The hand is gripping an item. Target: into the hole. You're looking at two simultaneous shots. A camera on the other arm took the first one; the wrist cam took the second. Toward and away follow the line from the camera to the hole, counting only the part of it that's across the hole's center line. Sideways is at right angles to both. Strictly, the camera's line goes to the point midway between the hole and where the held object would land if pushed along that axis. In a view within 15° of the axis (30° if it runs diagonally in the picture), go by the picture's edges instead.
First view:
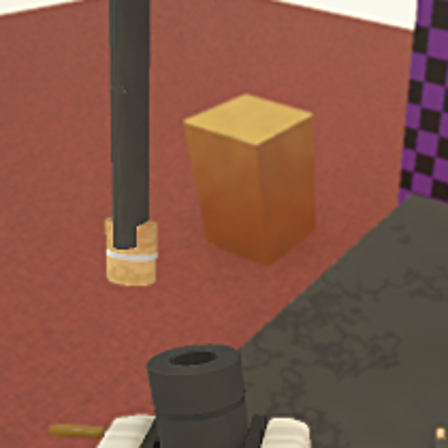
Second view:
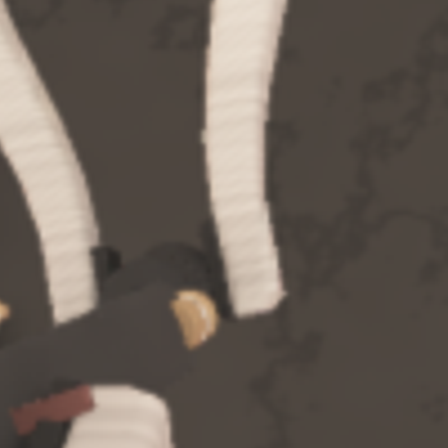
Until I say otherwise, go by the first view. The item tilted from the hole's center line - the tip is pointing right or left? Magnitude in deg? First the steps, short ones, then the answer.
Tip at (131, 280)
30 mm back along its center line: (130, 58)
If it were straight, that would be at (92, 55)
The difference has a component of 38.4 px right
At about 8.4 px/mm, that's 38.4 / 8.4 = 4.6 mm
Its rear end leans asin(4.6 / 30) = 9° that way, so its tip points left
Final answer: Left, 9°
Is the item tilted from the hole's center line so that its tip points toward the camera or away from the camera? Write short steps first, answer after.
If it were straight, the item would be seen about 80° from end-on
It's seen about 74° from end-on
Its rear end leans 80 - 74 = 6° toward the camera, so its tip points away from the camera
Final answer: Away
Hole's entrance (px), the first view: (194, 357)
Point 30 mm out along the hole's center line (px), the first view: (166, 156)
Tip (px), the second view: (191, 316)
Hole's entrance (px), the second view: (148, 312)
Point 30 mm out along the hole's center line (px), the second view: (99, 361)
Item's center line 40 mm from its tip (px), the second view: (49, 398)
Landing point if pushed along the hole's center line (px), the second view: (204, 300)
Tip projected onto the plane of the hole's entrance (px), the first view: (145, 357)
